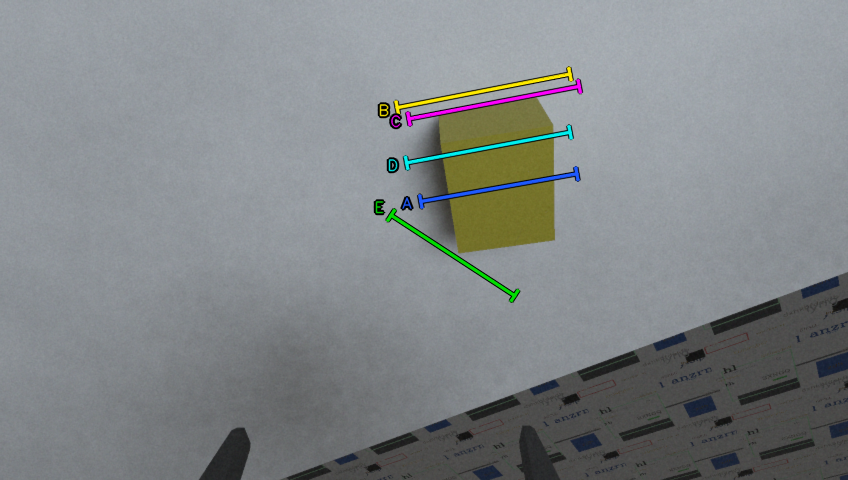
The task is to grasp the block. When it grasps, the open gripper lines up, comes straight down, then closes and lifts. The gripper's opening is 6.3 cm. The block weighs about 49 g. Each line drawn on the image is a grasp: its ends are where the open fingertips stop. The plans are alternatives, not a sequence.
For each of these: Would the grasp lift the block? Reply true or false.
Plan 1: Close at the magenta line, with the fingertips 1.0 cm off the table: false
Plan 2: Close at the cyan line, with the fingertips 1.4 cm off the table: true
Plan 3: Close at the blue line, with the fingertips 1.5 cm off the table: true
